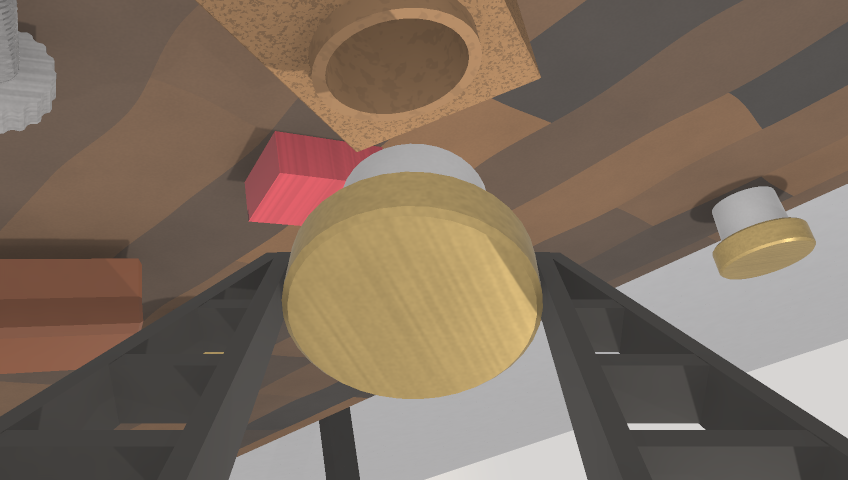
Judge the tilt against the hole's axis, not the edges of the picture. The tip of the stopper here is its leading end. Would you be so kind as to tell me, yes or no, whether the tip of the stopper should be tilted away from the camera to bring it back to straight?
No

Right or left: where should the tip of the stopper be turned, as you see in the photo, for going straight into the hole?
left

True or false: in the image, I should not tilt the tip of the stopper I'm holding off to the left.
False

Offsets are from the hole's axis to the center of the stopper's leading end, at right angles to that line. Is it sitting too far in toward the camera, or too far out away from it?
Too far out away from it

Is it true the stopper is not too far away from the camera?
No

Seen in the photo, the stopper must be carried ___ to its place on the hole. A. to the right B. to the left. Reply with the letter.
A

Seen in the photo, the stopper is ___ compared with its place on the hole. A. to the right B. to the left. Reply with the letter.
B

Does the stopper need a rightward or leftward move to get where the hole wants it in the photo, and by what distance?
Rightward, 2.3 mm
